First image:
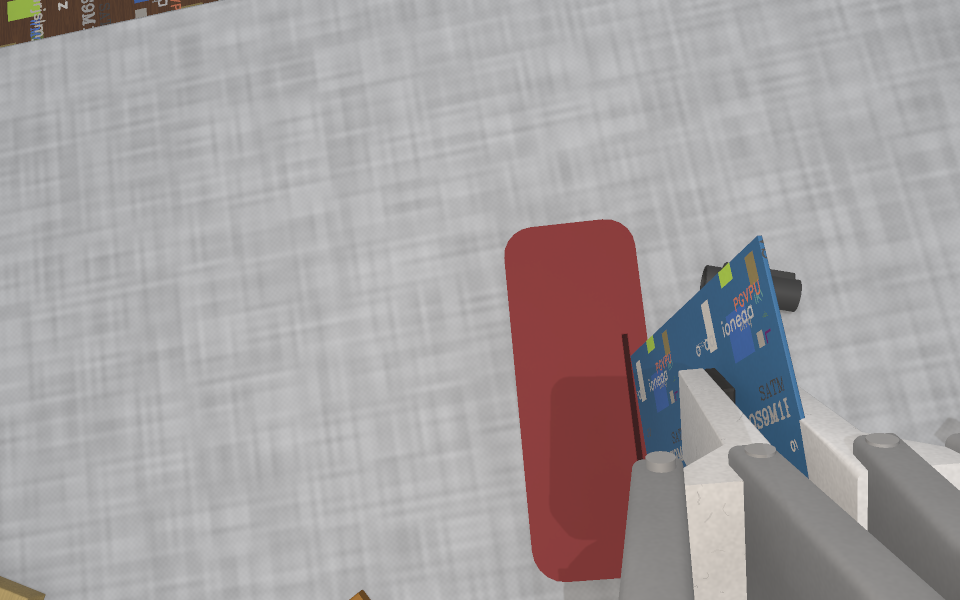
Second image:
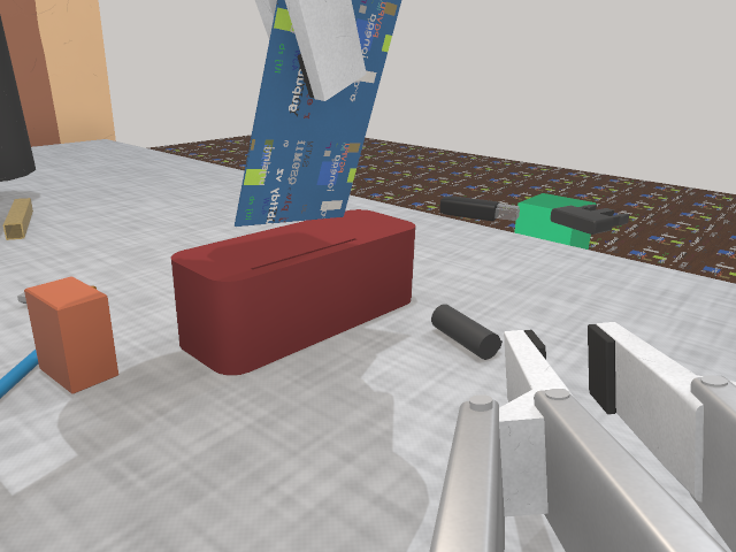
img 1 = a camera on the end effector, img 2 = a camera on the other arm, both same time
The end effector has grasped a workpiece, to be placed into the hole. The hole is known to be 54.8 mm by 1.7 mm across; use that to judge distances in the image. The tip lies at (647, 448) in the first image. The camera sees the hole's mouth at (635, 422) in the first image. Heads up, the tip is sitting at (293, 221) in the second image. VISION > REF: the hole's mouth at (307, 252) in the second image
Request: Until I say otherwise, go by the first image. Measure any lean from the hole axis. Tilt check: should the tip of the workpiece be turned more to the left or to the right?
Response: right
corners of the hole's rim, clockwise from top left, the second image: (251, 267), (353, 238), (356, 239), (254, 269)
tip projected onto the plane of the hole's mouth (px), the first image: (641, 448)
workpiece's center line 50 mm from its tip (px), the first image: (715, 412)
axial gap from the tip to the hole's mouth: 14.7 mm
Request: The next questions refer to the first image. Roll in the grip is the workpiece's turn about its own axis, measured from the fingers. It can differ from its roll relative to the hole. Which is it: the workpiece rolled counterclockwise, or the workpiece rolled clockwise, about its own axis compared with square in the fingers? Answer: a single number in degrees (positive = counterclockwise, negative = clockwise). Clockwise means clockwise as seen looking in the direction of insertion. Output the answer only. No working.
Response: 1
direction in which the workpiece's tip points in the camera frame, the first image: [-0.10, 0.33, 0.94]
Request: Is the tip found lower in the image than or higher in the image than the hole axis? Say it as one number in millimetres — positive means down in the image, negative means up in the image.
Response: 7.7
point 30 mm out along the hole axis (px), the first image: (646, 418)
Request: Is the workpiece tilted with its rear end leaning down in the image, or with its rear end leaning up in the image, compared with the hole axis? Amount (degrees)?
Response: up, 8 deg
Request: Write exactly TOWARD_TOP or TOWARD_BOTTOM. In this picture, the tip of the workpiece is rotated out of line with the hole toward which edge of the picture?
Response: TOWARD_BOTTOM
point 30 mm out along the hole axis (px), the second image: (307, 178)
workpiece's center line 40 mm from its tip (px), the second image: (317, 118)
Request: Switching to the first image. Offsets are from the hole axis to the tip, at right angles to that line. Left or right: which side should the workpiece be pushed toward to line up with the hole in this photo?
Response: left
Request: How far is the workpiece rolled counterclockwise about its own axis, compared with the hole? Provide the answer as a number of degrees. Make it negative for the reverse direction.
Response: 1
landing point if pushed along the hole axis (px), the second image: (294, 257)
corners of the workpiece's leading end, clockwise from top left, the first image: (630, 360), (633, 360), (664, 542), (661, 542)
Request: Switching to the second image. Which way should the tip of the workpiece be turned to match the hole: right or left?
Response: Right
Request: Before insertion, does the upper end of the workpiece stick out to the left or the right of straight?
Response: right
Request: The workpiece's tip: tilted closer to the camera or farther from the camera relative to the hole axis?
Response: farther
